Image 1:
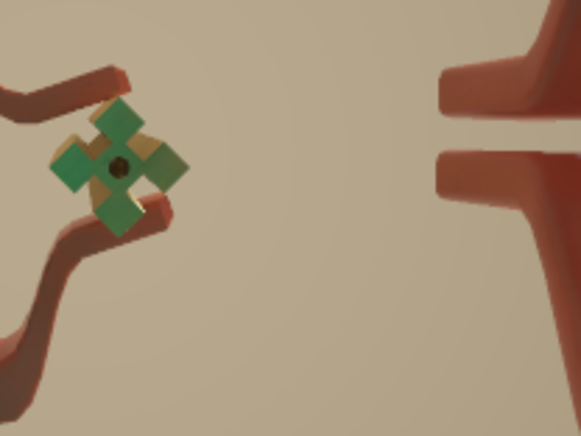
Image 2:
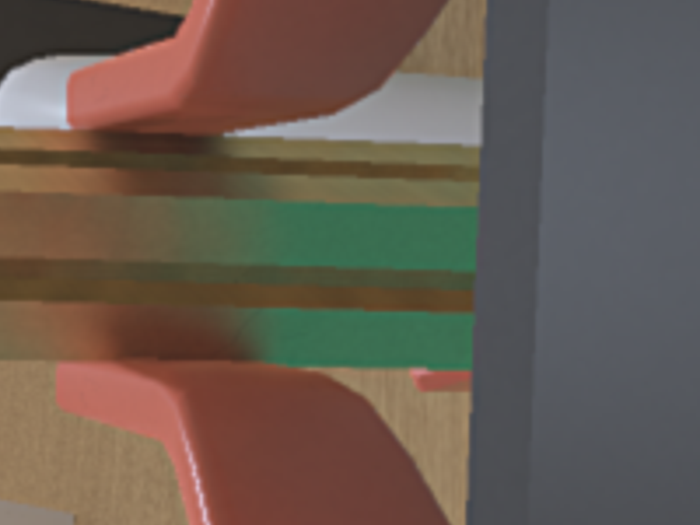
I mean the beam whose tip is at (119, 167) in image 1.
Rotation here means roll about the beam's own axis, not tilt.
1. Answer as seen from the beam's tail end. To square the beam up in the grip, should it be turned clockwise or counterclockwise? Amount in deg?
26° counterclockwise
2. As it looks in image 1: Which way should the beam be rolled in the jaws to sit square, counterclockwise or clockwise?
clockwise
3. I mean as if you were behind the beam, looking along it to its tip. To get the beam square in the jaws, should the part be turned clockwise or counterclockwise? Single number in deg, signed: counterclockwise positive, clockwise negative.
26
